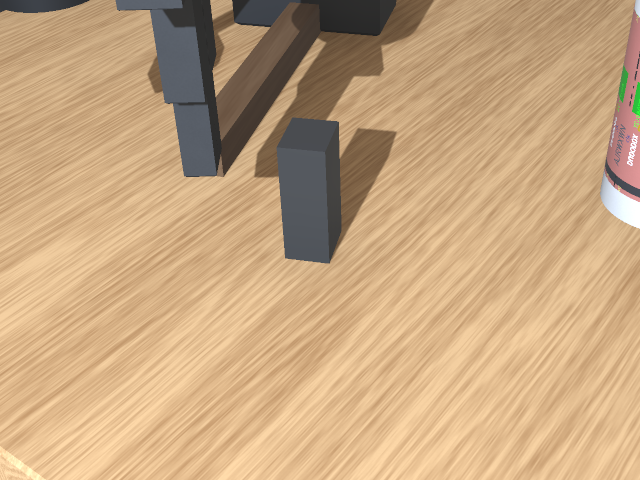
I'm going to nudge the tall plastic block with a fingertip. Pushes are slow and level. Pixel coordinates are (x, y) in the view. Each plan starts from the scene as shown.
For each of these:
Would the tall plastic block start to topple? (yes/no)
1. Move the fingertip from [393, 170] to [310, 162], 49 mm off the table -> yes
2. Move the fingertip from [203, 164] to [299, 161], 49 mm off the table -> yes
